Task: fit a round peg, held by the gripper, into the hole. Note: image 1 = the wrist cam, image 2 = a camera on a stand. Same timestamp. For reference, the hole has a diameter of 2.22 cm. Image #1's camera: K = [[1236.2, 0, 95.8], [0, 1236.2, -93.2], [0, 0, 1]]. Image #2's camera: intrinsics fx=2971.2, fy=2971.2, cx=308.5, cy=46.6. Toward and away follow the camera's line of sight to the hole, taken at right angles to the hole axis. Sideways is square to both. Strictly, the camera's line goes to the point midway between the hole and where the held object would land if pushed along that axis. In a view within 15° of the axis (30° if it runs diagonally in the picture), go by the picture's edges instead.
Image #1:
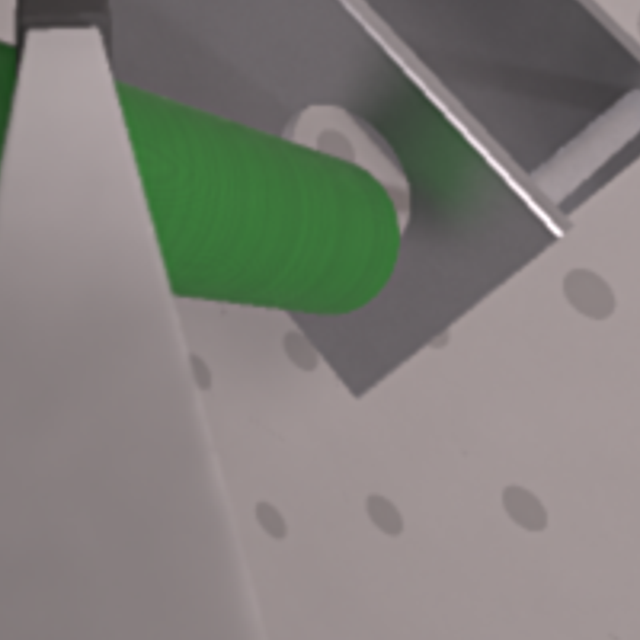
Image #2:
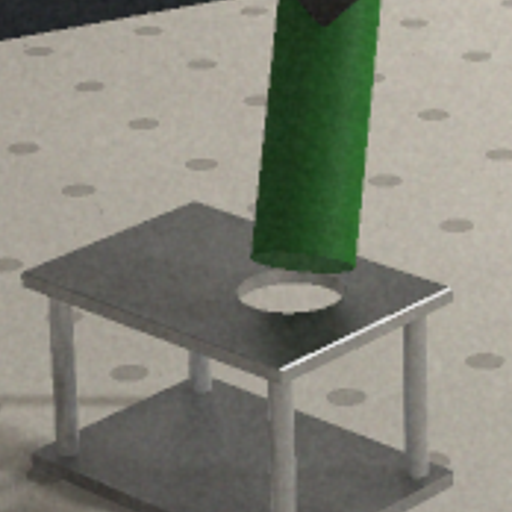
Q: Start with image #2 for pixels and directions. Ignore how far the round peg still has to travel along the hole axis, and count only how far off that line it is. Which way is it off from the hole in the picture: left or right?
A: Right
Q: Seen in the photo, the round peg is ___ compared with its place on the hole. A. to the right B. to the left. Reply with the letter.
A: A
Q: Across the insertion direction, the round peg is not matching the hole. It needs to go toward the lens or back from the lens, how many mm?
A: Back from the lens, 4.6 mm.
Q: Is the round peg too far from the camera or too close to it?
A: Too close to the camera, by 4.6 mm.
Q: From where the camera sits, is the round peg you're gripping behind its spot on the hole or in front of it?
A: In front
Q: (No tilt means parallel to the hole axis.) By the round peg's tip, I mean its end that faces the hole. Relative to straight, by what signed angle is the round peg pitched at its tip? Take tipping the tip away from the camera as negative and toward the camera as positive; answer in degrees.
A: +33.3°
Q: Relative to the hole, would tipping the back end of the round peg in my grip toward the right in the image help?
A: No
